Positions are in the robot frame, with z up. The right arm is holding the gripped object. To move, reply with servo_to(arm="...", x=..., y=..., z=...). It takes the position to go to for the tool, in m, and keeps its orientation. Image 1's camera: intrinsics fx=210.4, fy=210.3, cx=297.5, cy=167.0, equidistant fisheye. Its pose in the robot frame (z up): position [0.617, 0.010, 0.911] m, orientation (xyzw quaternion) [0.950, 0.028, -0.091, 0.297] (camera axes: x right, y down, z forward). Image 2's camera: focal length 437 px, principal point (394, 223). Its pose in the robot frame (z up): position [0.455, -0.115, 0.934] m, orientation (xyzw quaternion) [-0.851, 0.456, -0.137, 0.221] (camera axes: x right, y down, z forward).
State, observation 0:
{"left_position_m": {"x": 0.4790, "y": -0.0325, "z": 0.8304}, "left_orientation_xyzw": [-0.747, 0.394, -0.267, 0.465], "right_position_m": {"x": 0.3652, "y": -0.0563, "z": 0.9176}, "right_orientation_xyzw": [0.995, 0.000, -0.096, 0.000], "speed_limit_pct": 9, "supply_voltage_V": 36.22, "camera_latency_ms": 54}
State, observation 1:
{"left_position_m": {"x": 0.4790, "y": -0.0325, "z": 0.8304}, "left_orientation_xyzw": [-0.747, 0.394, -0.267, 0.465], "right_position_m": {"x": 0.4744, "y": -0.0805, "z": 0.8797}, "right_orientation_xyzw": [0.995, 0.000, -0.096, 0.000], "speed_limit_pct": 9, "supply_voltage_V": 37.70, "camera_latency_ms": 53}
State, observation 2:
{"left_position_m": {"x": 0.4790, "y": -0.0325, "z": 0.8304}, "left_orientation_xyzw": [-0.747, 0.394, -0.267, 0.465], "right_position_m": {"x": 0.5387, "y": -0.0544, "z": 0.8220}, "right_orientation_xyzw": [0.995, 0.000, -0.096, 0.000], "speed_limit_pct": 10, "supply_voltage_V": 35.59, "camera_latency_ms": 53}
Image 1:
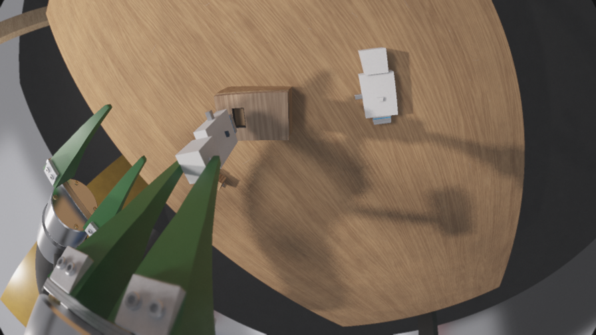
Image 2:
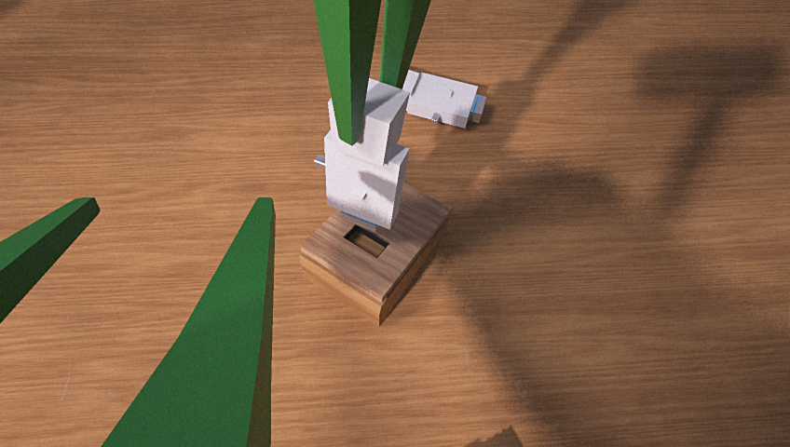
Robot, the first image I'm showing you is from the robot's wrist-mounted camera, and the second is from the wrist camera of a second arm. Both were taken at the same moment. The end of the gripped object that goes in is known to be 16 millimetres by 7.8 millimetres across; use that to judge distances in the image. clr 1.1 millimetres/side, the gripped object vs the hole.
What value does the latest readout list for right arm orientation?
[0.995, 0.000, -0.096, 0.000]
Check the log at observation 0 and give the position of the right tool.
{"x": 0.3652, "y": -0.0563, "z": 0.9176}
